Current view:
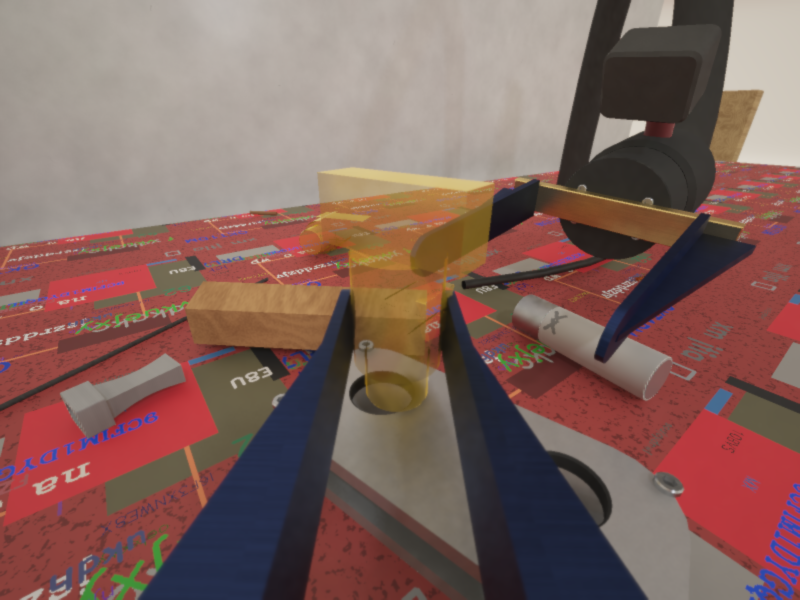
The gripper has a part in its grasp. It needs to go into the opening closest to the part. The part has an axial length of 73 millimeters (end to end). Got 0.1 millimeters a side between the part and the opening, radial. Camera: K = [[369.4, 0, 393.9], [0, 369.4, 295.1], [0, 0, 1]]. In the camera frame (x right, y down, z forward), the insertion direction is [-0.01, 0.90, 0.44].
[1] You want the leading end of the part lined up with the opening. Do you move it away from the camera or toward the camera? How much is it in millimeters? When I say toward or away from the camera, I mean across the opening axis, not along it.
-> 0.2 mm away
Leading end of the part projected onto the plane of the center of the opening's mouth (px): (396, 391)
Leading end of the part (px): (396, 391)
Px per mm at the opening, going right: 2.8
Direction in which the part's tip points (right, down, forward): [-0.01, 0.90, 0.44]
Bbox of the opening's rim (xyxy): [351, 371, 412, 413]
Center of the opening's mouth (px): (382, 391)
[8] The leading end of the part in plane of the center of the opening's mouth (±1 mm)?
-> Yes
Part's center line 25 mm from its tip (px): (397, 330)
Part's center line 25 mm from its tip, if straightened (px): (397, 330)
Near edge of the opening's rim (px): (381, 413)
